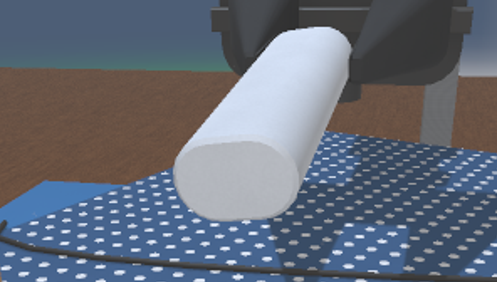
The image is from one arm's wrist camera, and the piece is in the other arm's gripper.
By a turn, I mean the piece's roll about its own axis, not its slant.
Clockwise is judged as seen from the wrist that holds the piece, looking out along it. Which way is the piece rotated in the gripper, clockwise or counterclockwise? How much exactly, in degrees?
8 degrees clockwise
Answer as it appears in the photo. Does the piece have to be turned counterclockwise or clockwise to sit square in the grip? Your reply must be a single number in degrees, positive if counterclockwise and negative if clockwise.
-8
